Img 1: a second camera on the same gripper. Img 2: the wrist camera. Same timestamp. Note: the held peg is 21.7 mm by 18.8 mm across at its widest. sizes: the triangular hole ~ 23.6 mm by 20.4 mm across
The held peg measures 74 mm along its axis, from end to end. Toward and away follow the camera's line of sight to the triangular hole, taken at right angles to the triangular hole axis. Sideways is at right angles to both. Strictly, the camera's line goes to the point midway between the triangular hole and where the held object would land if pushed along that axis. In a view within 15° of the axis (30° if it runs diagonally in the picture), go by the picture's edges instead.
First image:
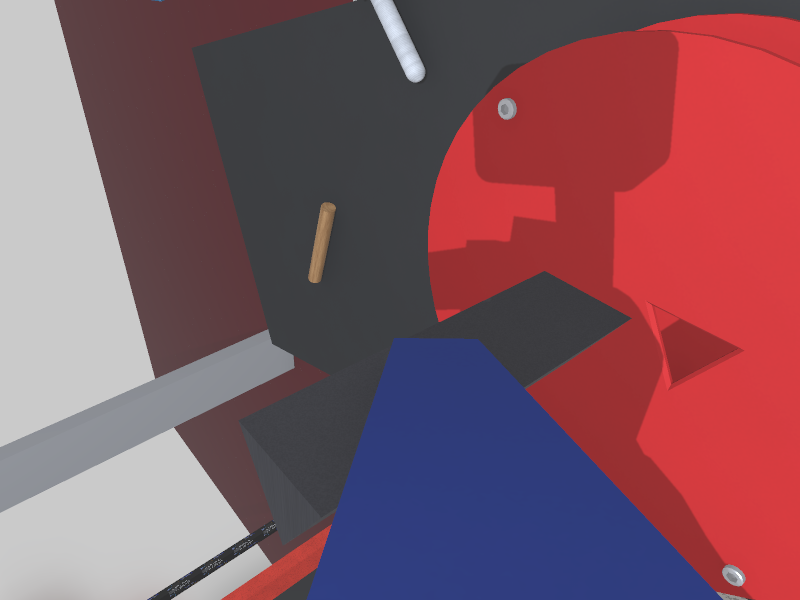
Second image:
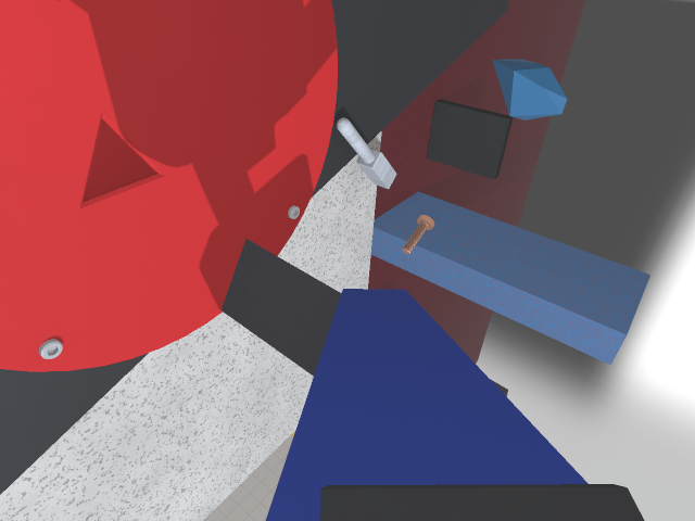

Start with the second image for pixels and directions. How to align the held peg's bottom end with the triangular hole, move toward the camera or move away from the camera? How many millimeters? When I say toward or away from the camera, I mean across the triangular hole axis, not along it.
toward, 24 mm

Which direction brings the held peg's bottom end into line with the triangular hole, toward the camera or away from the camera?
toward

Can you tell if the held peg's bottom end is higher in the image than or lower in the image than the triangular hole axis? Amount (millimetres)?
lower, 9 mm

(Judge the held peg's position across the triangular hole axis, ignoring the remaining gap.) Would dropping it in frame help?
No

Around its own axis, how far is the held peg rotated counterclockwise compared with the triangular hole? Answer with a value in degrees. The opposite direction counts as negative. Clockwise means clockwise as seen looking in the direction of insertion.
-1

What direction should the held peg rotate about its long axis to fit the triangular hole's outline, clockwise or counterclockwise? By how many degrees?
counterclockwise, 1°

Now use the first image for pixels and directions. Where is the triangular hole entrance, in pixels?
(683, 347)

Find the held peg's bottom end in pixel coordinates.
(579, 317)

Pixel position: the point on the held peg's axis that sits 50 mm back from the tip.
(403, 421)

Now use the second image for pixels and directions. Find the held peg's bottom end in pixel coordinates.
(249, 274)

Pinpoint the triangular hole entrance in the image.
(118, 166)

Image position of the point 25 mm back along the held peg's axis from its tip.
(315, 316)

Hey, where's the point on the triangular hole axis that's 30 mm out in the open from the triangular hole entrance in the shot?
(183, 200)

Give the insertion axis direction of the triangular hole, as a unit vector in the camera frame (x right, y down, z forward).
[-0.79, -0.38, 0.48]

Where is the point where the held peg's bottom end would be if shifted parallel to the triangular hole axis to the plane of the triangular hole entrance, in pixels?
(163, 225)

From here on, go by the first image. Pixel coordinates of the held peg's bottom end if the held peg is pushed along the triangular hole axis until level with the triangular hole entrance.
(677, 256)

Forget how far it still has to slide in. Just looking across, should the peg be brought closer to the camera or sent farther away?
farther away

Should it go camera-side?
No.
